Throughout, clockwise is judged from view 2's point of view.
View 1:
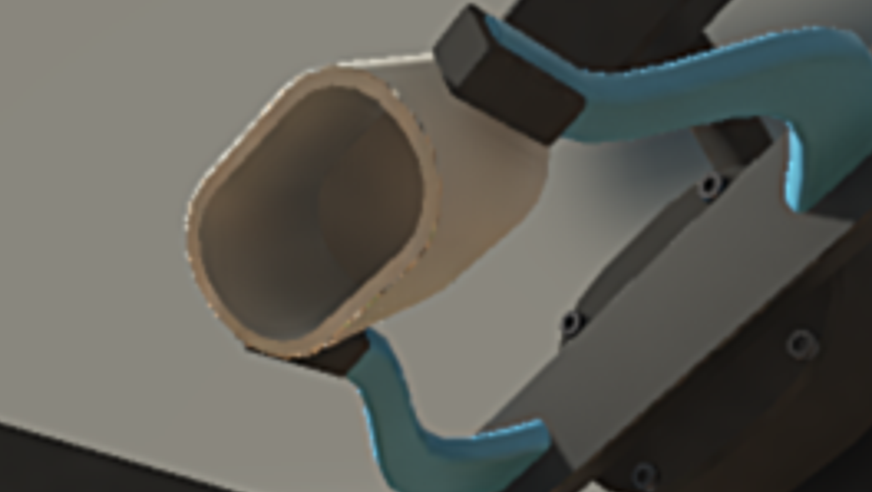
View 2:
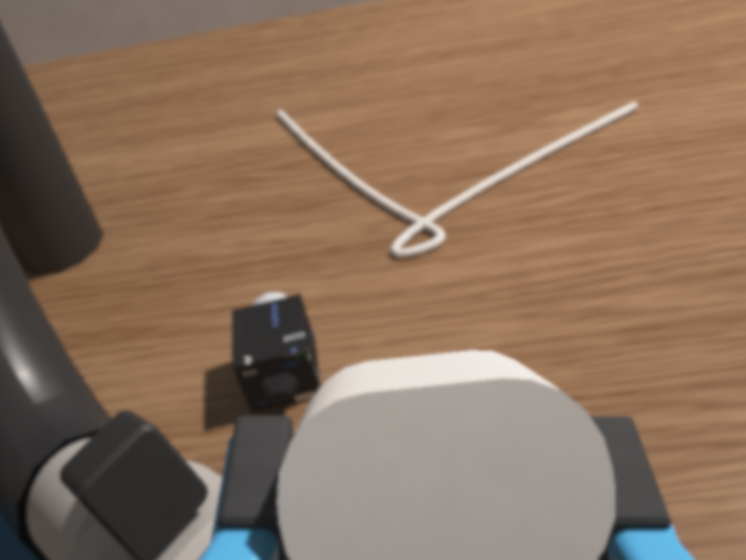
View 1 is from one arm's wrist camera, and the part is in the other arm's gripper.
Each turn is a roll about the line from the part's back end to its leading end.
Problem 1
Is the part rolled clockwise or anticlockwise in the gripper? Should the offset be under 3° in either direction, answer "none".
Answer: Anticlockwise
